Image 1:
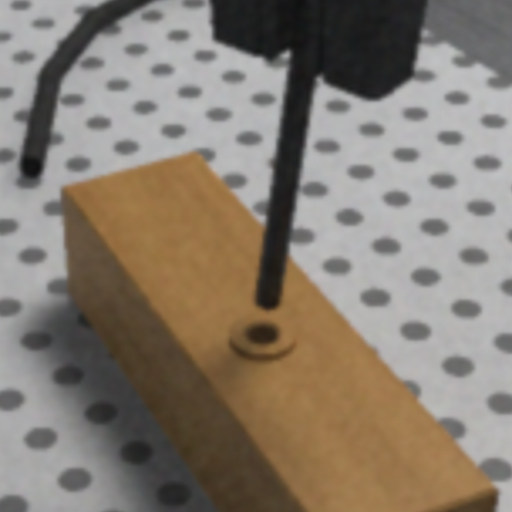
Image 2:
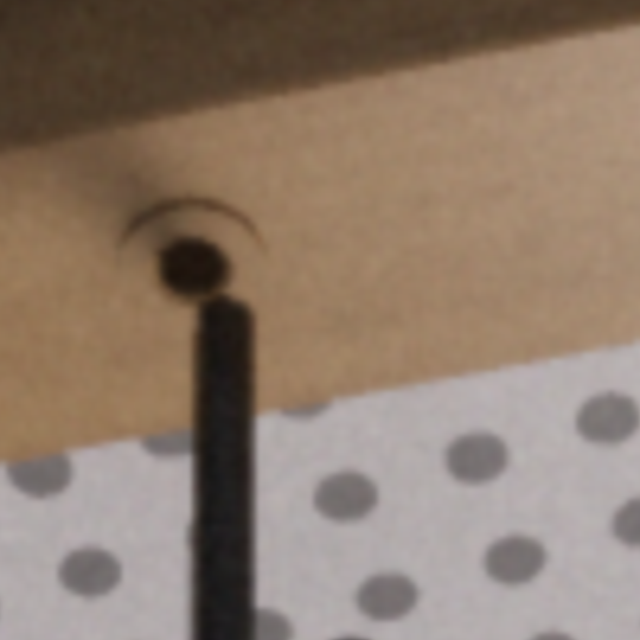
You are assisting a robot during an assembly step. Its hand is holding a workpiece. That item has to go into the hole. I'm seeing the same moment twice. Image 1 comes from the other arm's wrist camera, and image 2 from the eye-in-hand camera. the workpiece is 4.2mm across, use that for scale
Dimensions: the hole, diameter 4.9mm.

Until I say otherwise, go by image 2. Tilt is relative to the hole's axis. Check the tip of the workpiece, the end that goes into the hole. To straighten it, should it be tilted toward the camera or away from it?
Away from it
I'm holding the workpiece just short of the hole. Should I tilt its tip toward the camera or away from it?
Away from the camera.
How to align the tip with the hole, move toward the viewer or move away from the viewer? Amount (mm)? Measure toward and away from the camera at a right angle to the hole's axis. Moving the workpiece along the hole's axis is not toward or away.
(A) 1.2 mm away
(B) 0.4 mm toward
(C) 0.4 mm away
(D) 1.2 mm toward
D
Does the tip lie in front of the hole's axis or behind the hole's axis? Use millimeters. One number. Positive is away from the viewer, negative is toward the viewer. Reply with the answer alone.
1.2
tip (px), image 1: (266, 304)
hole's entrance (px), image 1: (262, 332)
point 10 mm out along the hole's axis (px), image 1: (264, 281)
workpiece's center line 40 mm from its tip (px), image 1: (301, 76)
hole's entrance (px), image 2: (191, 271)
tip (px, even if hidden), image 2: (224, 313)
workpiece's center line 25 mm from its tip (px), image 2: (223, 564)
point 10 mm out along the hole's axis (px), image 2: (193, 352)
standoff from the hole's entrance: 3.7 mm
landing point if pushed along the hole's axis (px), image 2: (223, 285)
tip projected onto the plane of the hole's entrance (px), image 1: (266, 323)
